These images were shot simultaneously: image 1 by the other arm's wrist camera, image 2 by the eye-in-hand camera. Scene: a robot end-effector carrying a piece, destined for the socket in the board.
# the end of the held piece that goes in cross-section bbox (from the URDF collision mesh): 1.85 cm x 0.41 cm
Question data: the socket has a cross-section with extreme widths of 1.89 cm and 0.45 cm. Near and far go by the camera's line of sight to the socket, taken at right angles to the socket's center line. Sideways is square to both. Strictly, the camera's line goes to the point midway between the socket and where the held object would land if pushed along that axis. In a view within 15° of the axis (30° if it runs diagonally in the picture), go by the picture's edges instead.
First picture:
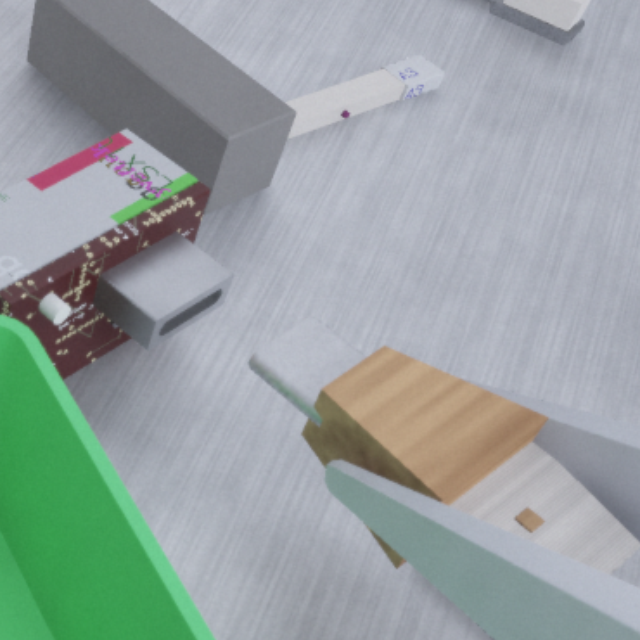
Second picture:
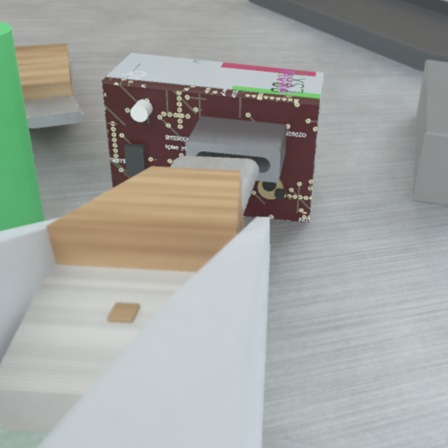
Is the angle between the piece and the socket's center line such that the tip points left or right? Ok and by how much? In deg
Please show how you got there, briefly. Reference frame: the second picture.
Tip at [217, 165]
50 mm back along its center line: [138, 317]
If it were straight, that would be at [150, 319]
The difference has a component of 11.5 px left
At about 7.05 px/mm, that's 11.5 / 7.05 = 1.6 mm
Its rear end leans asin(1.6 / 50) = 2° that way, so its tip points right
Final answer: Right, 2°
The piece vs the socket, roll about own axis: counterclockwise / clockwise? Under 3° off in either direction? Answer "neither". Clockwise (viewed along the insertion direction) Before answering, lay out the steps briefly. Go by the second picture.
Across its tip, its midline runs from [177, 163] to [256, 167]
Matched to the socket, that would run from [177, 160] to [256, 170]
So it's rolled about 4° counterclockwise
Final answer: Counterclockwise
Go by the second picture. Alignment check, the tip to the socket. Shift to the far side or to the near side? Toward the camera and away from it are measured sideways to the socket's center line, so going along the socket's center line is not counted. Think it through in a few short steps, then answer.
The second picture: tip at [217, 165], socket at [233, 162]
The first picture: tip at [280, 340], socket at [191, 312]
Let g be the gap along the axis, d the offset away from the second picture's camera, and s the offset to the right in the second picture
s ≈ -3.1 mm
In the second picture it looks 1.9 mm out along the axis: 0.47 g + 0.88 d + 0.02 s = 1.9
In the first picture it looks 16.6 mm out along the axis: 0.93 g + 0.17 d + 0.32 s = 16.6
Solving: g = 20.5 mm, d = -8.7 mm
Final answer: Far side
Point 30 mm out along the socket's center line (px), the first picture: [304, 401]
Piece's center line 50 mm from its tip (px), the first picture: [498, 517]
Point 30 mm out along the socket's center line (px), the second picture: [208, 225]
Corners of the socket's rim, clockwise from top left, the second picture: [195, 150], [270, 157], [269, 173], [196, 166]
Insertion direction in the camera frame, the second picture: [0.03, -0.51, 0.86]
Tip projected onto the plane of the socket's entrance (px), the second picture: [233, 127]
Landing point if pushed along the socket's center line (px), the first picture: [202, 279]
